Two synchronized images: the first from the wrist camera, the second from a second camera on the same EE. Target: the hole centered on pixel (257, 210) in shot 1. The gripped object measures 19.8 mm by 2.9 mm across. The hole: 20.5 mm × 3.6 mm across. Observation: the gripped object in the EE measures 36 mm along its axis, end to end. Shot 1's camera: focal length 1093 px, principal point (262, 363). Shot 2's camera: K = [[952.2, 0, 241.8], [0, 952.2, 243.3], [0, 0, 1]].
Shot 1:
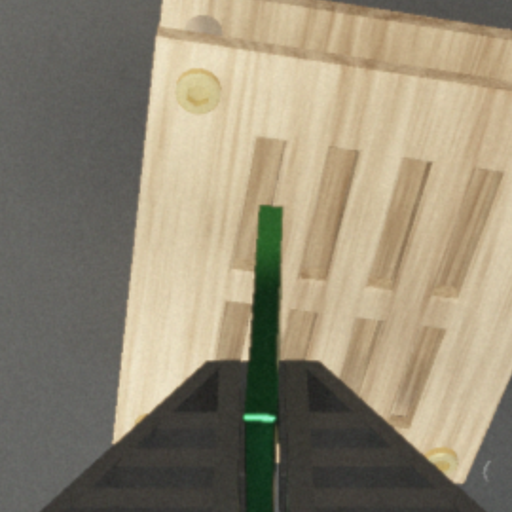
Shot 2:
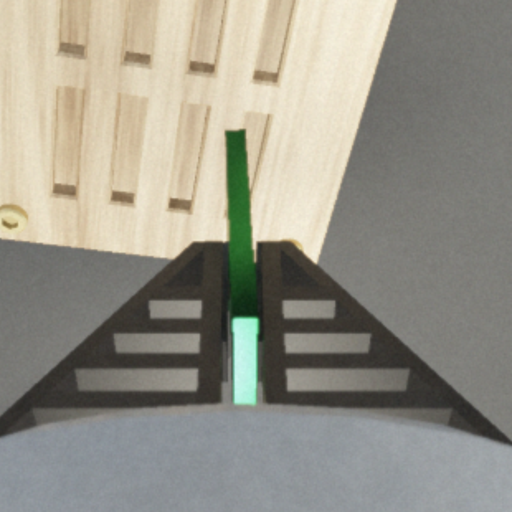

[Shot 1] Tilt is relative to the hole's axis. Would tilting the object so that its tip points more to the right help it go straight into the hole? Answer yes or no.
no
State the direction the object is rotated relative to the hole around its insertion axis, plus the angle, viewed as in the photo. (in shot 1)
counterclockwise, 9°
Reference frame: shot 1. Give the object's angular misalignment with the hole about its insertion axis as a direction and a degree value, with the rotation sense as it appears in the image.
anticlockwise 9 deg
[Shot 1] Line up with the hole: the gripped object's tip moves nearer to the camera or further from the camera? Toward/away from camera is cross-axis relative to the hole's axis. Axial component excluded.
nearer
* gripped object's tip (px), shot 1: (270, 270)
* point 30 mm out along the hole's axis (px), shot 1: (256, 369)
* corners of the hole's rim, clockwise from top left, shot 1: (256, 138), (286, 143), (259, 274), (232, 271)
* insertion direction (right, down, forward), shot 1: [0.00, -0.68, 0.74]
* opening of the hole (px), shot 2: (246, 168)
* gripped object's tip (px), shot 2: (235, 183)
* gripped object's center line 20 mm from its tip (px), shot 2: (240, 280)
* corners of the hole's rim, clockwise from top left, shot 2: (245, 112), (270, 116), (246, 219), (224, 216)
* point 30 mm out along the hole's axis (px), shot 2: (247, 309)
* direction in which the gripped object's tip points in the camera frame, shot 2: [-0.04, -0.68, 0.73]
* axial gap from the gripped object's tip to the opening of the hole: 8 mm
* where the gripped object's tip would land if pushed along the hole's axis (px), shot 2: (235, 150)
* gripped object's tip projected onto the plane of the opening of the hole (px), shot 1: (270, 232)
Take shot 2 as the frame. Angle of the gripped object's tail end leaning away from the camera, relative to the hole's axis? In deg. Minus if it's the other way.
0
